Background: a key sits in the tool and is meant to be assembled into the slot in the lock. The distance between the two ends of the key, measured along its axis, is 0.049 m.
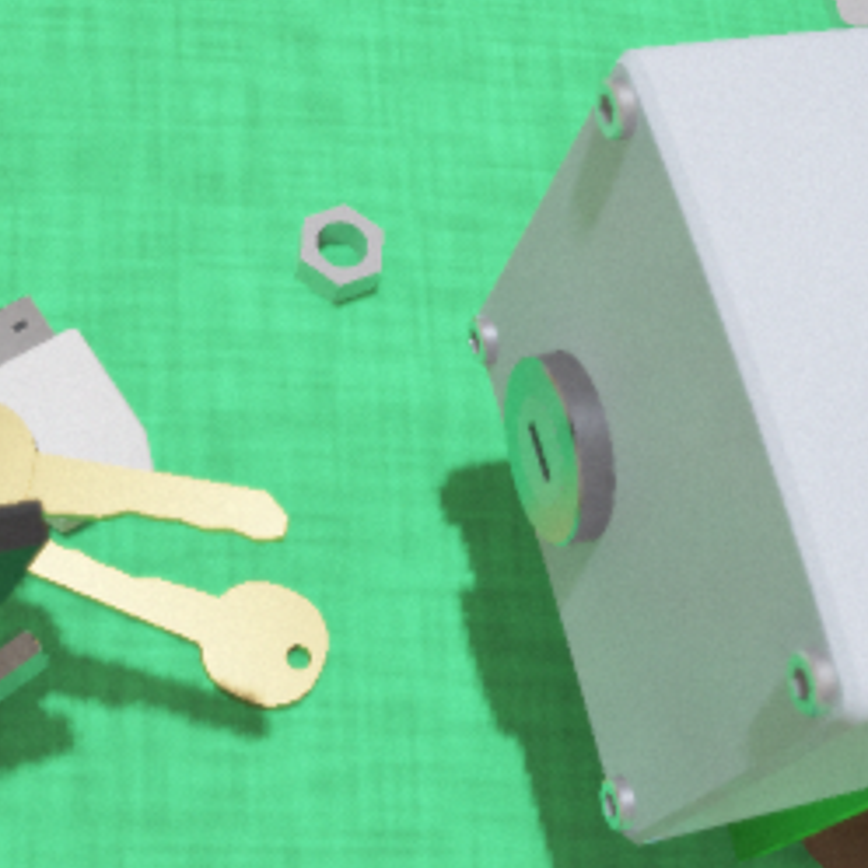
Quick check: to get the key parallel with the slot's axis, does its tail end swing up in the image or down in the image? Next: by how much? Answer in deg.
21.0° down

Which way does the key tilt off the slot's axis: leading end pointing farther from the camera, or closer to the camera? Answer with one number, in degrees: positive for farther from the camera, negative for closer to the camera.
-21.3

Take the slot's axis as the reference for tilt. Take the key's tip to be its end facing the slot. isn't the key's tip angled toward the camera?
yes
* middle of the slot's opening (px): [539, 451]
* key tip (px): [285, 529]
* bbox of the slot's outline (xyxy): [528, 419, 551, 484]
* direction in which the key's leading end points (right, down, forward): [0.95, 0.20, -0.25]
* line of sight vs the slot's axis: 69.1°
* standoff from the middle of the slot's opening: 33 mm
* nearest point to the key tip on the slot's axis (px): [278, 500]
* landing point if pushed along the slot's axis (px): [548, 480]
